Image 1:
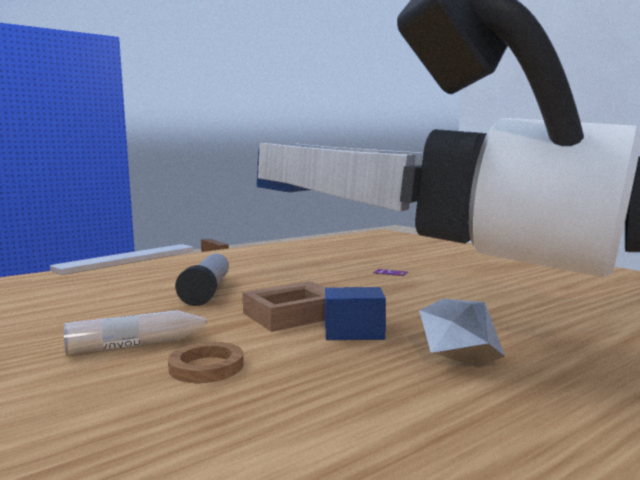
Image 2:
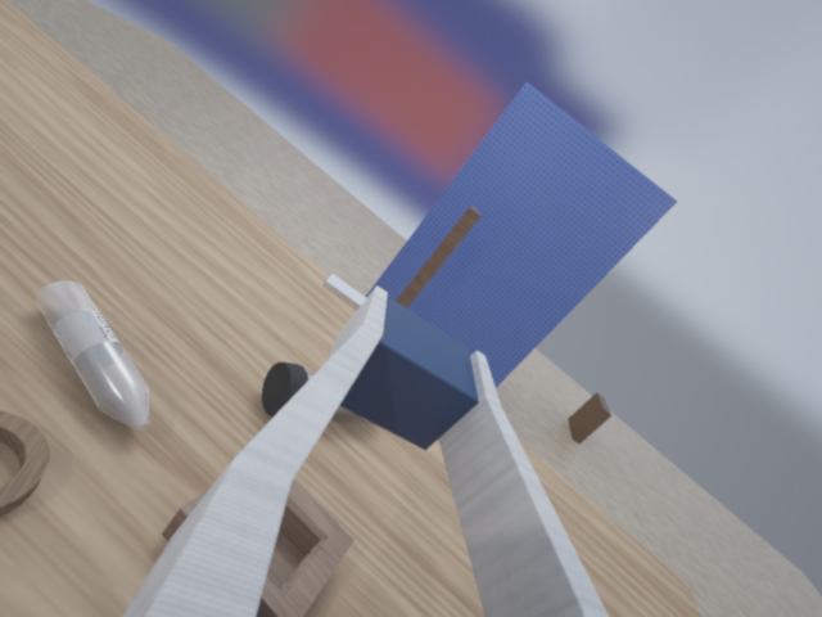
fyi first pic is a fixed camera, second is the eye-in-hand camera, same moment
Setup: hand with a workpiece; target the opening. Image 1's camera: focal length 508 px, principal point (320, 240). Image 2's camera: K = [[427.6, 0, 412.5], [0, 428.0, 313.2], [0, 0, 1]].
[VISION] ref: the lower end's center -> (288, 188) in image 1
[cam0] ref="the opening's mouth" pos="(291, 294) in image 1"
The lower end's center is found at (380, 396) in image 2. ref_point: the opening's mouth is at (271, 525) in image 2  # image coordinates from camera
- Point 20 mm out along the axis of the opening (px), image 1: (290, 265)
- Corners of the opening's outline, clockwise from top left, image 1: (258, 293), (304, 286), (324, 294), (275, 303)
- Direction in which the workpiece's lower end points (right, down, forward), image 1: [-0.08, 0.97, 0.22]
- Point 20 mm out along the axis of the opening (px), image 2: (297, 493)
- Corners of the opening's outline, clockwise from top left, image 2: (211, 510), (260, 472), (323, 537), (283, 587)
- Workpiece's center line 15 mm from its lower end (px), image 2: (407, 368)
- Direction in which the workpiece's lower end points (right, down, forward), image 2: [-0.60, 0.68, 0.42]
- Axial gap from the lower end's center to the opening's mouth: 72.8 mm
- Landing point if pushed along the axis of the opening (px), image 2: (271, 524)
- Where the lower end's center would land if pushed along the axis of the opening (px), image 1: (290, 294)
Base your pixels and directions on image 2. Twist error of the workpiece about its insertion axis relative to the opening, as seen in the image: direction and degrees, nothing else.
counterclockwise 28°
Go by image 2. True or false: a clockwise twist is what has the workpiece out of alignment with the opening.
False
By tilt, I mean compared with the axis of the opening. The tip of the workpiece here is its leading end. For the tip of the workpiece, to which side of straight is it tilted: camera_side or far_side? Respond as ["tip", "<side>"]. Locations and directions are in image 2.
["tip", "far_side"]
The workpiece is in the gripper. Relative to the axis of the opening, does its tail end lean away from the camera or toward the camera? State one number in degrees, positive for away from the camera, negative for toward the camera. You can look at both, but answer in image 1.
-3
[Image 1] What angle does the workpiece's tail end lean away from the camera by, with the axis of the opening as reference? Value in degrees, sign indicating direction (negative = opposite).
-3
